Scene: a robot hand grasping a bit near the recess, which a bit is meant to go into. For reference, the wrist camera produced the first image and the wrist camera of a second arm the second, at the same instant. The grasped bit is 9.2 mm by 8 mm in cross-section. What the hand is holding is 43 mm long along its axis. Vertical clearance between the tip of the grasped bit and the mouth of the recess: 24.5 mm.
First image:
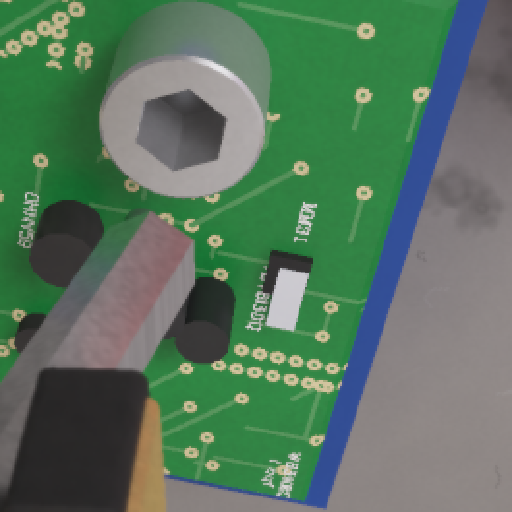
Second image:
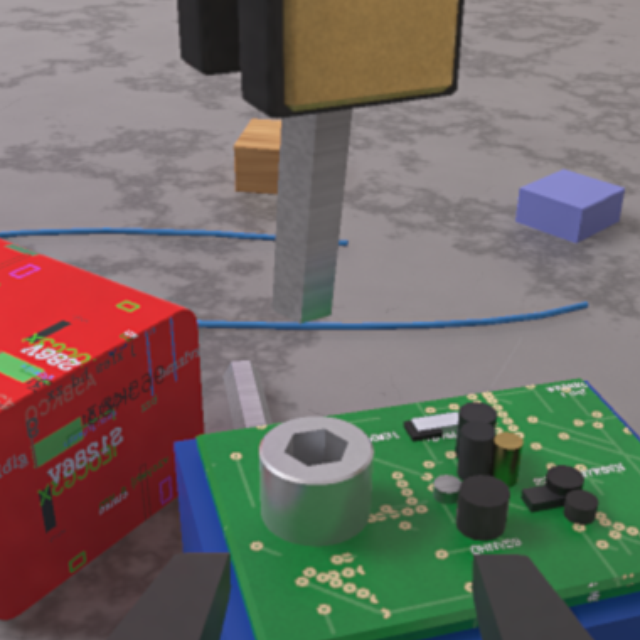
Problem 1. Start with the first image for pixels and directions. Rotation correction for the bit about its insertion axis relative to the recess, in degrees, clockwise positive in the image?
+12

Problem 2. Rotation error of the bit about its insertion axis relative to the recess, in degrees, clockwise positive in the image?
-12

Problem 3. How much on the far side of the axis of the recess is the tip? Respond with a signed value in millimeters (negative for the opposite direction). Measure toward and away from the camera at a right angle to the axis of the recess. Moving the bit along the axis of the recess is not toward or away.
-2

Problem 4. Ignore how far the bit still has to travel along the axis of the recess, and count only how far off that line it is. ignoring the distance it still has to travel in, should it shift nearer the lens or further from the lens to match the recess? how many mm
further from the lens, 2 mm

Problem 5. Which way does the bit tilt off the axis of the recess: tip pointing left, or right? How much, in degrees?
right, 13°

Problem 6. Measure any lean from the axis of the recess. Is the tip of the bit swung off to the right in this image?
Yes.
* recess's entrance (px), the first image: [181, 130]
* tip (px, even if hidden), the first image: [154, 251]
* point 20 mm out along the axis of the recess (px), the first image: [158, 243]
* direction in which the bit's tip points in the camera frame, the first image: [0.30, -0.55, 0.78]
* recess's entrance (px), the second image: [316, 447]
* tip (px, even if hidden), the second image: [302, 304]
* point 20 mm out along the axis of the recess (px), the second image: [317, 330]
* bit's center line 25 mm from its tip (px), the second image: [314, 144]
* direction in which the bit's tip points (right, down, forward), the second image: [-0.11, 0.71, 0.70]
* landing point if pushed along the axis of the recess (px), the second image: [302, 450]
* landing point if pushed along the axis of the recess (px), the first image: [183, 112]

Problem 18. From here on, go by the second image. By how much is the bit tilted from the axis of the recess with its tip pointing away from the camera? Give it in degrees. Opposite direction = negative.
13

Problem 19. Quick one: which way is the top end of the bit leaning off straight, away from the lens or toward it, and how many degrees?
Toward the lens, 13°

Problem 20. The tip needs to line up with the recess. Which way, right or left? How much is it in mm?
right, 2 mm
